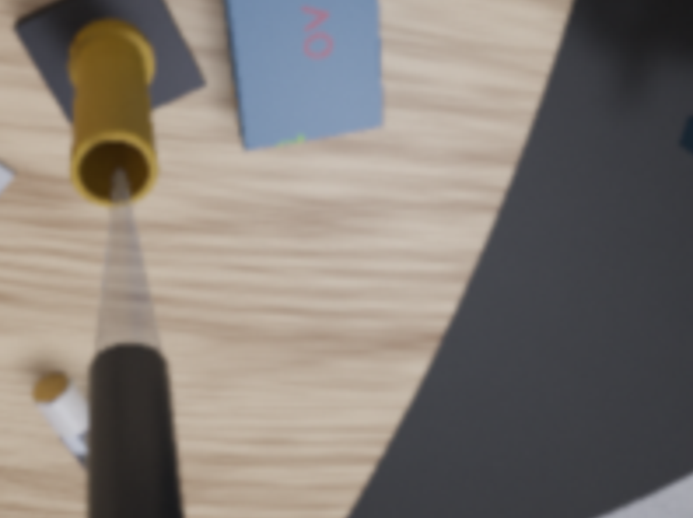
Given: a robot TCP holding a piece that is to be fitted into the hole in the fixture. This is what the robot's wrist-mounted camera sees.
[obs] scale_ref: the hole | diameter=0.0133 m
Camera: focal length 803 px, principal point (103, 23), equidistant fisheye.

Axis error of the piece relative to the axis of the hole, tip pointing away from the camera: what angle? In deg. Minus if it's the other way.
0.2
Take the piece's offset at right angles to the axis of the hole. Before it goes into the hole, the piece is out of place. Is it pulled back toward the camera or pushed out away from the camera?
Pulled back
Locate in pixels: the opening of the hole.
(113, 171)
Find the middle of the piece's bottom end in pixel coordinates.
(119, 174)
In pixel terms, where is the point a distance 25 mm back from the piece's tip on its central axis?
(123, 258)
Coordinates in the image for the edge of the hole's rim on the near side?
(112, 139)
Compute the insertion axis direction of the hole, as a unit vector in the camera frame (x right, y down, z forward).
[0.00, -0.33, 0.94]
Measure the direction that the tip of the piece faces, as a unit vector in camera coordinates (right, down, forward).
[0.00, -0.33, 0.94]
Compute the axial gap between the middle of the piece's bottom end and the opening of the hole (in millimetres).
4.1 mm
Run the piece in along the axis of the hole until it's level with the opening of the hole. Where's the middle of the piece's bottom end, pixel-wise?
(119, 163)
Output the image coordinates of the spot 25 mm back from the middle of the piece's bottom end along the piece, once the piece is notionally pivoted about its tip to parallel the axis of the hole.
(123, 258)
